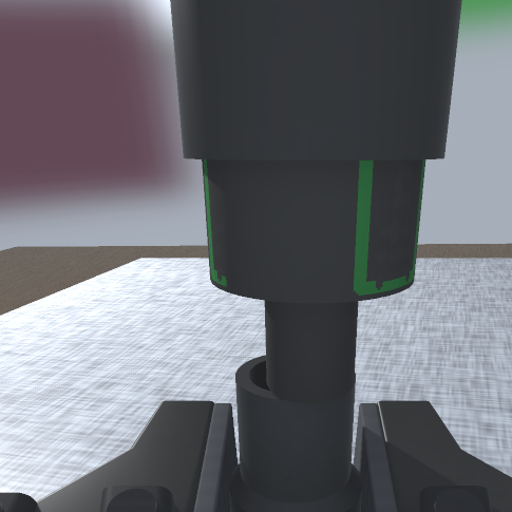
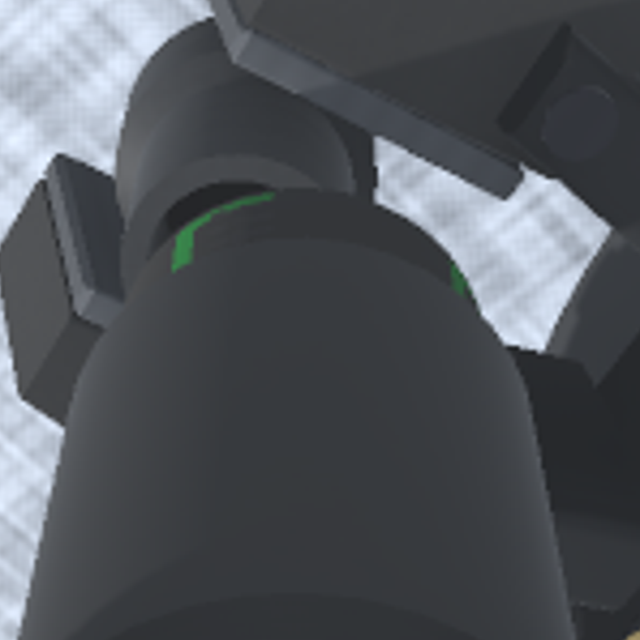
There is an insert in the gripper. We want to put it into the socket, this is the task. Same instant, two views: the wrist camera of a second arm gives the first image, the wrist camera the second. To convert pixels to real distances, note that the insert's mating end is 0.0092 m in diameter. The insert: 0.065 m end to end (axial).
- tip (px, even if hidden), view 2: [303, 277]
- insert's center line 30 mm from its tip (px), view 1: [314, 50]

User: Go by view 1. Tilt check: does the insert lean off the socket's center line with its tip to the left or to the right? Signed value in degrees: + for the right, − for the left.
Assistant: 0
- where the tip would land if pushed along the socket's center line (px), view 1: [310, 386]
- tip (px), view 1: [310, 384]
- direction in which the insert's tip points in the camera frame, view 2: [0.00, -0.54, 0.84]
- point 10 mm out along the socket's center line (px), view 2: [232, 342]
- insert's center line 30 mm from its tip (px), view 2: [299, 541]
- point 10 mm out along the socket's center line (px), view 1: [295, 285]
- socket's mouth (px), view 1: [295, 373]

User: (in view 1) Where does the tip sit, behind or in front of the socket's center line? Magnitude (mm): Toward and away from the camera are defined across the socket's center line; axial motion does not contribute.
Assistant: in front, 3.3 mm

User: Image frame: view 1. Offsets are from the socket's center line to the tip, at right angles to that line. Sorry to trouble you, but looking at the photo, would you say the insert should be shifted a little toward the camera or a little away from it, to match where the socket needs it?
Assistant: away
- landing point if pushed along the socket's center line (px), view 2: [303, 276]
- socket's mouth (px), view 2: [238, 268]

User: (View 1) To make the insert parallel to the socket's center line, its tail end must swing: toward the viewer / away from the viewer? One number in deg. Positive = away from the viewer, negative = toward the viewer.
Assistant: 0
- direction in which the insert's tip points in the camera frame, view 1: [0.00, 0.91, 0.41]
